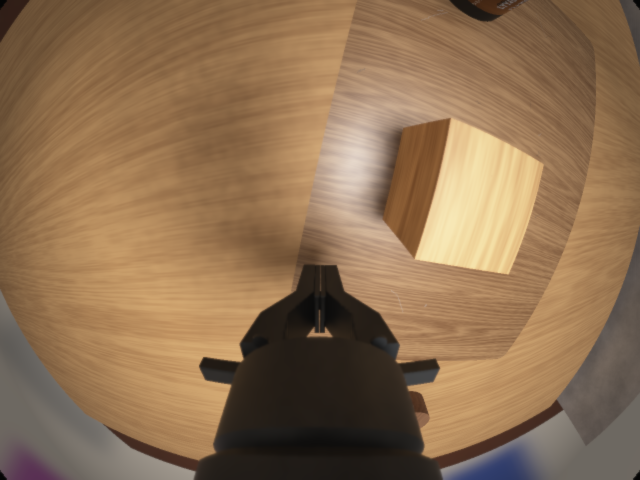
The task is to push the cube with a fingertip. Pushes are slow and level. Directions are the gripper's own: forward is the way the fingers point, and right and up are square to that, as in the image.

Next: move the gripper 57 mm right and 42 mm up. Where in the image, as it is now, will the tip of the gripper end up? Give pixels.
[427, 212]

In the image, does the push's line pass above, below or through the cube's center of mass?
Through it

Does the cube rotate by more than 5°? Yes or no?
No
